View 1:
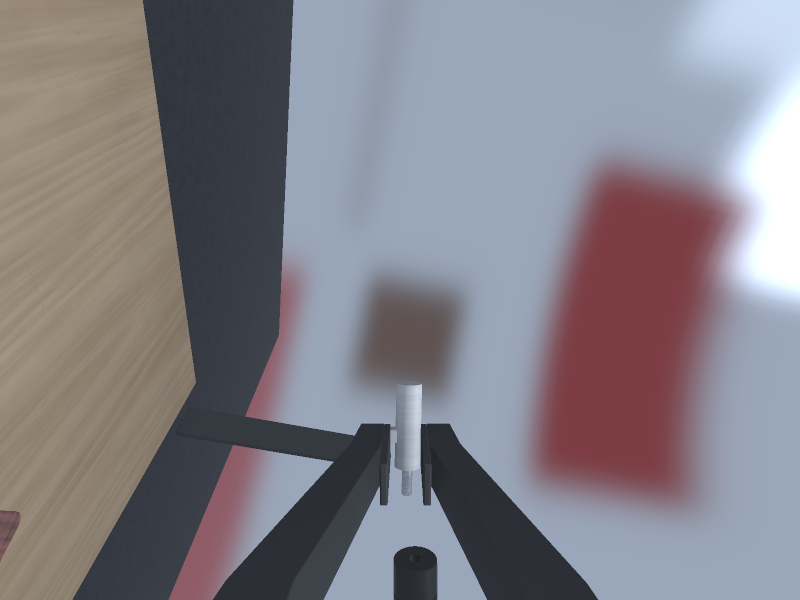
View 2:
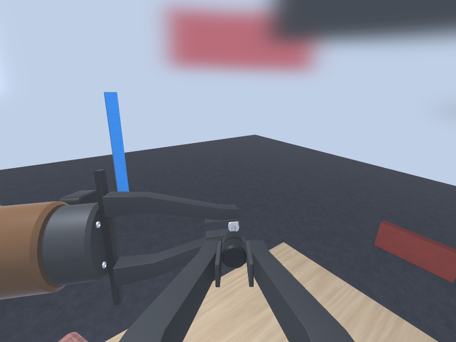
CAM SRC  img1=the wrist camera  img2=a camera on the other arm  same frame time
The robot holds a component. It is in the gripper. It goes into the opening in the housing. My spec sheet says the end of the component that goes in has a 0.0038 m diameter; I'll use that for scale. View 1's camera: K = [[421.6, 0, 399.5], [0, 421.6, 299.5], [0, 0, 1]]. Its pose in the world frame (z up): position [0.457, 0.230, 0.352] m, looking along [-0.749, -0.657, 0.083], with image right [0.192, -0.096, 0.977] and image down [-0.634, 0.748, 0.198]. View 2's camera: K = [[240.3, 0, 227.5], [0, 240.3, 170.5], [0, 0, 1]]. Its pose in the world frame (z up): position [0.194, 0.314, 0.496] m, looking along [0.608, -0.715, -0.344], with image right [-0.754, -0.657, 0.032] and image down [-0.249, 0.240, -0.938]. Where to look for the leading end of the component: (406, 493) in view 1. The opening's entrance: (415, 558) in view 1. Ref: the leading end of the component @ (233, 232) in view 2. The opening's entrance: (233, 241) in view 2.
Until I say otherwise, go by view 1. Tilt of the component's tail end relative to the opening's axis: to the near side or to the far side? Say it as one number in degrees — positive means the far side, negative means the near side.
0
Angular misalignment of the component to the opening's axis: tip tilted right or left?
left
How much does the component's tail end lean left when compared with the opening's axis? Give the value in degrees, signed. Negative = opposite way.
-2
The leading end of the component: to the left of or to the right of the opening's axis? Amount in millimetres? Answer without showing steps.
left, 3 mm
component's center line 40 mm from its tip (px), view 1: (409, 383)
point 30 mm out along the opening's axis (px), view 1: (414, 475)
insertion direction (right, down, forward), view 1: [0.01, 1.00, -0.01]
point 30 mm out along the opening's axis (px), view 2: (233, 225)
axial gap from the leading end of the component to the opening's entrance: 23 mm
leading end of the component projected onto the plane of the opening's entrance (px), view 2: (234, 245)
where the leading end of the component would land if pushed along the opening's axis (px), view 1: (407, 558)
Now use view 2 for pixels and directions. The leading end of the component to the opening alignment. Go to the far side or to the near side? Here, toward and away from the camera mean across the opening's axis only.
near side
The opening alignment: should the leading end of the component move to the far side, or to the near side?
near side
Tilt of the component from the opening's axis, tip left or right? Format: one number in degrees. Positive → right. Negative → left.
0
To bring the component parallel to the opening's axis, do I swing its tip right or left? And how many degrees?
0°
